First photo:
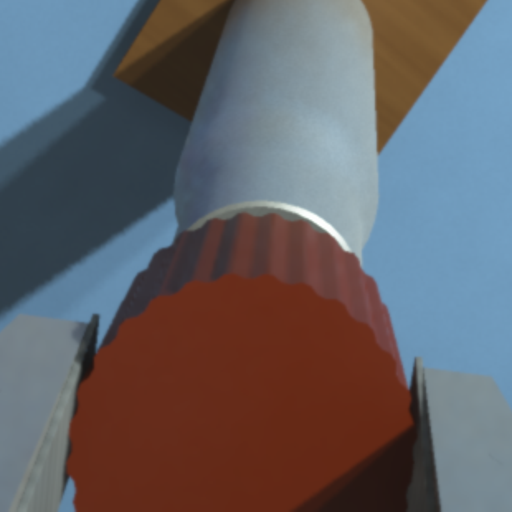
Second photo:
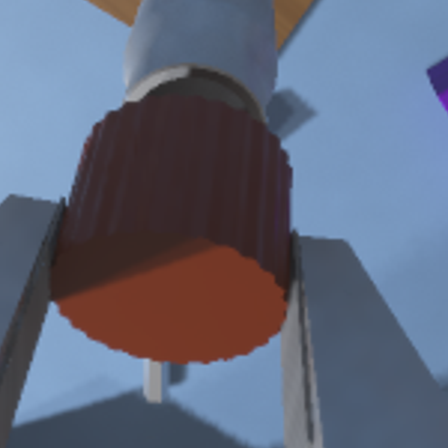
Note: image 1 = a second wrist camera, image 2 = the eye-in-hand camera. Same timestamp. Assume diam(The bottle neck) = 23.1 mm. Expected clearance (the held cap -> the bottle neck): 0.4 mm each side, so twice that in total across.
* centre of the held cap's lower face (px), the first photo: [253, 354]
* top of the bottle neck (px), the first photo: [262, 294]
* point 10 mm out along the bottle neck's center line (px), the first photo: [254, 347]
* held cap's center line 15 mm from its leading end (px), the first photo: [247, 412]
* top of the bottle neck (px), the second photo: [191, 132]
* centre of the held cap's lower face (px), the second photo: [186, 171]
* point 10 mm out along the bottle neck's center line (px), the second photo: [187, 165]
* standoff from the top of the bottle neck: 11.4 mm
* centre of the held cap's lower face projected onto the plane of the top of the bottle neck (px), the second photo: [191, 132]
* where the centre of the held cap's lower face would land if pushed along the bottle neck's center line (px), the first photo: [262, 293]
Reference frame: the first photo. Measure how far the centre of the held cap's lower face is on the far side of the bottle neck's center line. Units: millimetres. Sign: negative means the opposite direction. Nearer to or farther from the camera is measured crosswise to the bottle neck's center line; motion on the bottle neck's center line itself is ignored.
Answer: -0.1
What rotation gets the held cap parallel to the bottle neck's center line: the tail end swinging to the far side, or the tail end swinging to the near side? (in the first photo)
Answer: far side
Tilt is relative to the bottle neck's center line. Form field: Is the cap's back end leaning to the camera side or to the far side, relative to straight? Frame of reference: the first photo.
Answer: The back end leans 16° to the camera side.
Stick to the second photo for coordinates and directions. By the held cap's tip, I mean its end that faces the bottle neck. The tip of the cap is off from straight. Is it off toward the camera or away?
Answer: toward
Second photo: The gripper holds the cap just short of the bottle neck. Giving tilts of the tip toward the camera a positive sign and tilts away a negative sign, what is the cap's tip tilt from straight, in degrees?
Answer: +16°
